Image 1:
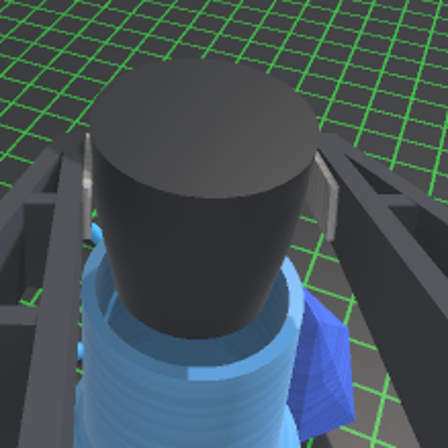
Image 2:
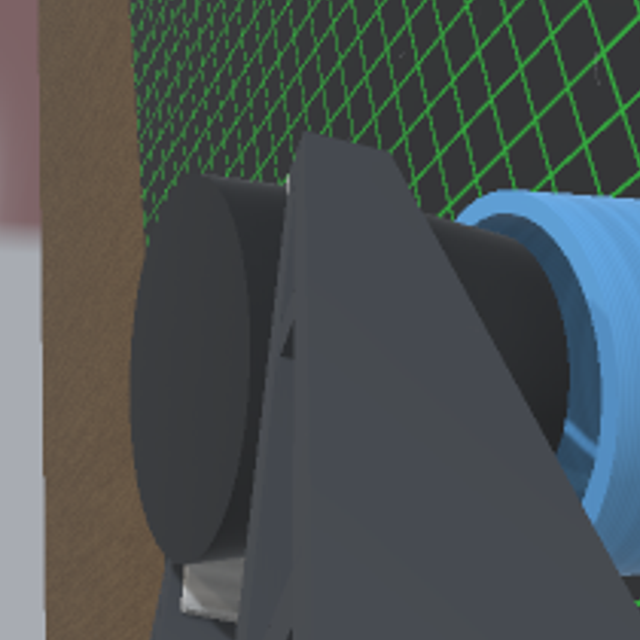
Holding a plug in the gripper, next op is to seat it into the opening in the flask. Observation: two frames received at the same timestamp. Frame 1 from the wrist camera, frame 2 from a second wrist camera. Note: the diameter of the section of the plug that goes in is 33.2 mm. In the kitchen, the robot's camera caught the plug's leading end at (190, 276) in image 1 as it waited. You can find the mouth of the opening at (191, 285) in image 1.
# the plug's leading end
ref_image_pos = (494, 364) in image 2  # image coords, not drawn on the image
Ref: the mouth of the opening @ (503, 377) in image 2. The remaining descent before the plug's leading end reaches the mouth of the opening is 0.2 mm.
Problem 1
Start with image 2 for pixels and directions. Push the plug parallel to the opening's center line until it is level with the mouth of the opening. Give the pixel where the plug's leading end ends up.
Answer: (495, 364)

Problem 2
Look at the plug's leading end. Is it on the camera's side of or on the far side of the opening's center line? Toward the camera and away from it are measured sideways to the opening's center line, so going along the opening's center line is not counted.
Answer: Far side

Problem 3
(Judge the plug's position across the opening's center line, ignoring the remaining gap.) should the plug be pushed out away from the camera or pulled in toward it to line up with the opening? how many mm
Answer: pulled in toward the camera, 1.3 mm

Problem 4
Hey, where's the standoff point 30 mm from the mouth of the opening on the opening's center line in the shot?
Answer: (233, 375)

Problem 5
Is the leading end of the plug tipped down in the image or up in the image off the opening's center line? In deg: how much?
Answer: 0.0 degrees

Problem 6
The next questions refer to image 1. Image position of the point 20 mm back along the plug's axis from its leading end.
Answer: (197, 191)

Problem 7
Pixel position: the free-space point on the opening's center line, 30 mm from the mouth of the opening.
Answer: (202, 151)

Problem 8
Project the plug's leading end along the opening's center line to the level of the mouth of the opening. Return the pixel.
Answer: (190, 277)
